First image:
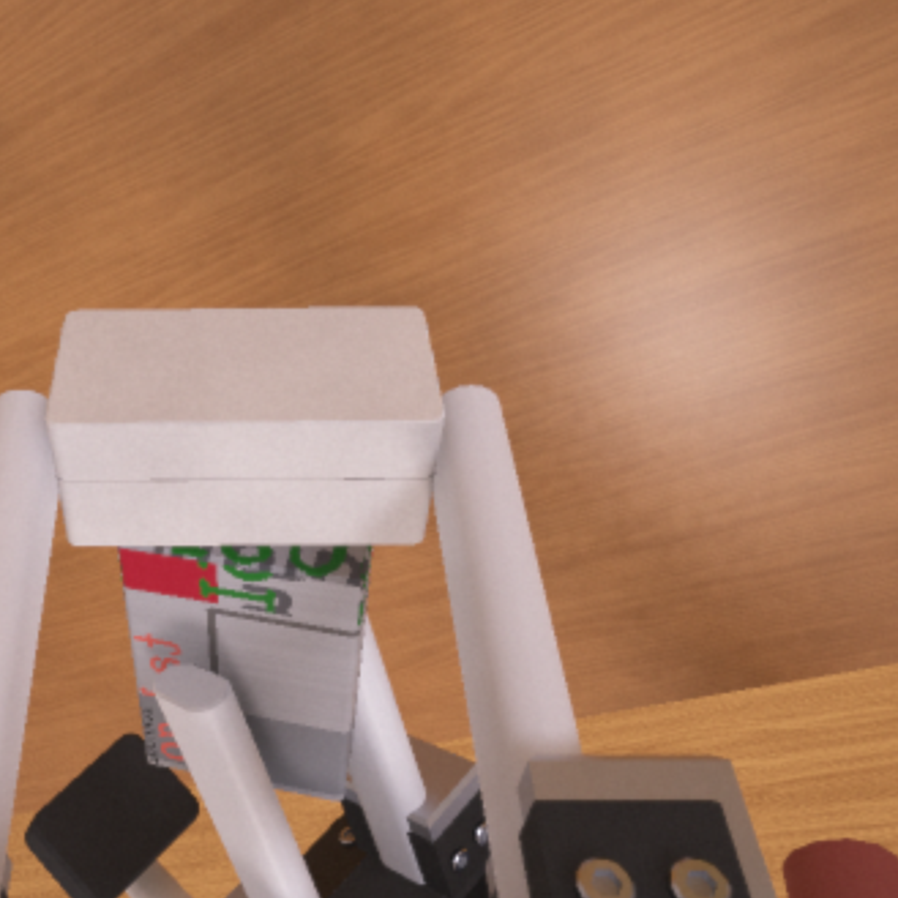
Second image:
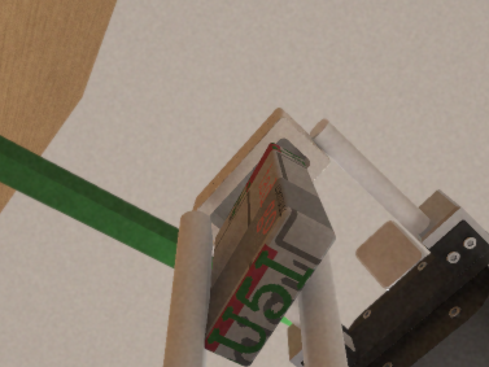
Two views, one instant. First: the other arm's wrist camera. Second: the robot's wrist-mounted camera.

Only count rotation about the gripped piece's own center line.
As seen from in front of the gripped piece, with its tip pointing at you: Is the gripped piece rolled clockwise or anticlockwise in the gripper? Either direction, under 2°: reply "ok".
Anticlockwise

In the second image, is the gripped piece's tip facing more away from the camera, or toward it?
Away

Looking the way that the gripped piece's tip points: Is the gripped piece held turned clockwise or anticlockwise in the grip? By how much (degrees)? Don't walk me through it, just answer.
Clockwise, 30°

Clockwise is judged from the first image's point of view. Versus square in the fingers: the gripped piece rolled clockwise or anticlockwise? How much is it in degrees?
Anticlockwise, 30°
